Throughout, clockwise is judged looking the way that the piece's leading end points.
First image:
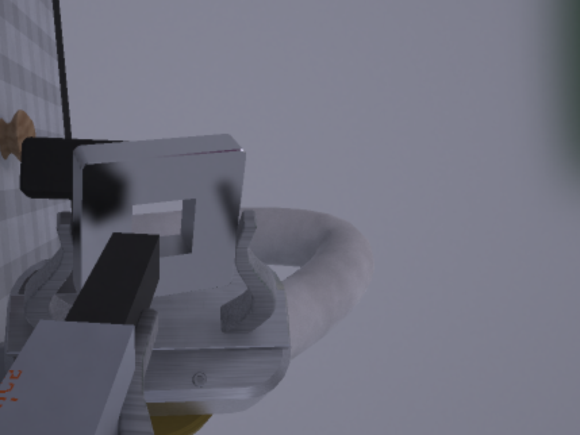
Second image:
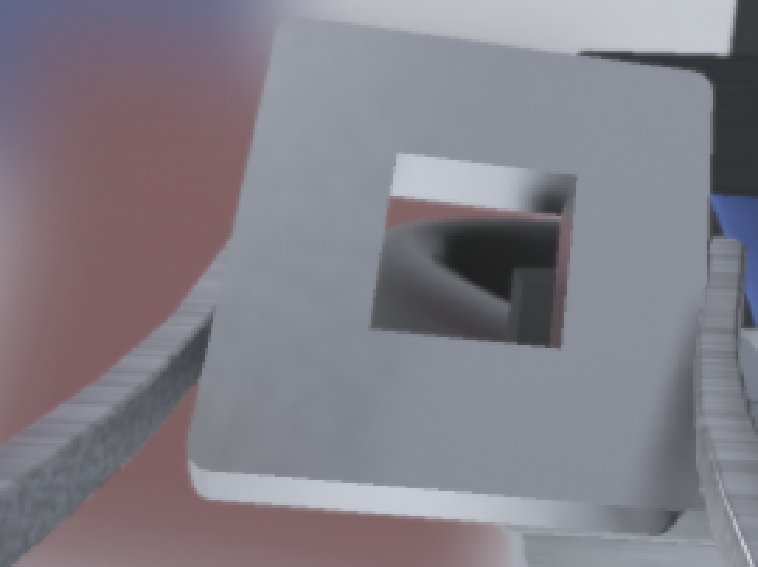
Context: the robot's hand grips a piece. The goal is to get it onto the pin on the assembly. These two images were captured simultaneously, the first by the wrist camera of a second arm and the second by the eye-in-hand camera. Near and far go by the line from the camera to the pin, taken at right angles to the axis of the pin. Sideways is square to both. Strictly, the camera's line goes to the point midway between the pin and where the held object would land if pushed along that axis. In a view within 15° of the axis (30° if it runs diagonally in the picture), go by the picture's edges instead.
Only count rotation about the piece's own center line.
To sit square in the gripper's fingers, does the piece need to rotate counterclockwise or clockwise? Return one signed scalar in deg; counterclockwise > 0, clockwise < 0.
-2
